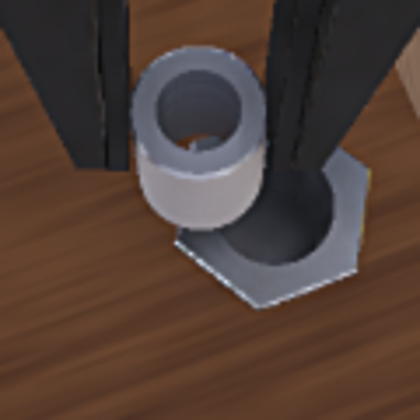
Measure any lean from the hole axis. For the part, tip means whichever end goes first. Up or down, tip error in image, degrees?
Down 3°
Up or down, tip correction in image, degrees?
Up 3°
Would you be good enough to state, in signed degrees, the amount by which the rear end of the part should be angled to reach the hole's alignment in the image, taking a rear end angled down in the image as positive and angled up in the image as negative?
+3°
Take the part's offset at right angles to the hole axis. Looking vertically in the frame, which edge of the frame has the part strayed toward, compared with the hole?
The top edge
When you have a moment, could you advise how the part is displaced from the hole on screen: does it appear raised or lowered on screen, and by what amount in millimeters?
Raised, 2.5 mm
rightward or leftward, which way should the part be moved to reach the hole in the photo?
rightward
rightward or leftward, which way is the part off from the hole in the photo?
leftward
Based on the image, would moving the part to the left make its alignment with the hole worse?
Yes
